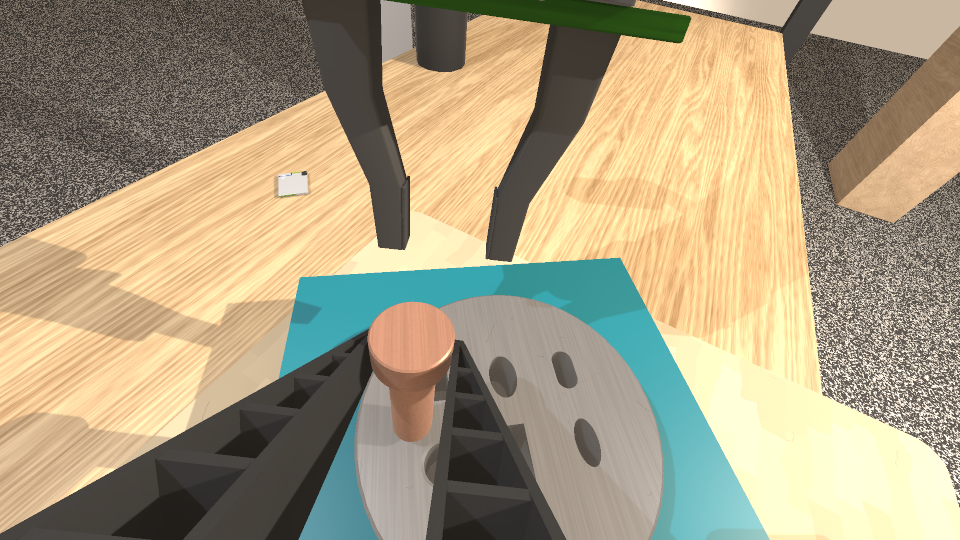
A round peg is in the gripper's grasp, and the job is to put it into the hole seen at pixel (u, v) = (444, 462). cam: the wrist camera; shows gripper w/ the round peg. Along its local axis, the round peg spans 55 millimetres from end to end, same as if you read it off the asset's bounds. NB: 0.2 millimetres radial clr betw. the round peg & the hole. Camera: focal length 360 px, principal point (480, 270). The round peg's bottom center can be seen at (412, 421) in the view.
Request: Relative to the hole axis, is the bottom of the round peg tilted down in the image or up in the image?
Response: Down
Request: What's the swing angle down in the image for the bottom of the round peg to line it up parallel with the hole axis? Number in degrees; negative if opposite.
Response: -5
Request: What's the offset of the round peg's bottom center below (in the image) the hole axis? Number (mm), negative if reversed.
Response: -12
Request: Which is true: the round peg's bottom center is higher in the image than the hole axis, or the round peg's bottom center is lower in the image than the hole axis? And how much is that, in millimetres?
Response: Higher, 12 mm
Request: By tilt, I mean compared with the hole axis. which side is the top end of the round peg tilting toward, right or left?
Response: right
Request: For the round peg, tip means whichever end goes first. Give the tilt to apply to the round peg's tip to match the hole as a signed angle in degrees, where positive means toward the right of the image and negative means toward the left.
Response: +3°
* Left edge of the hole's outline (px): (424, 462)
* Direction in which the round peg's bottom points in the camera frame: [-0.13, 0.71, 0.69]
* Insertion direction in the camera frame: [-0.08, 0.64, 0.76]
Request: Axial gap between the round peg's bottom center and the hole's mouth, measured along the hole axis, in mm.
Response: Can't tell exactly when looking along the axis: probably 4 to 20 mm. A side view would settle it.
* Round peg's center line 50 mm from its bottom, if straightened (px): (401, 360)
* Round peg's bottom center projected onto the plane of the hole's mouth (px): (413, 427)
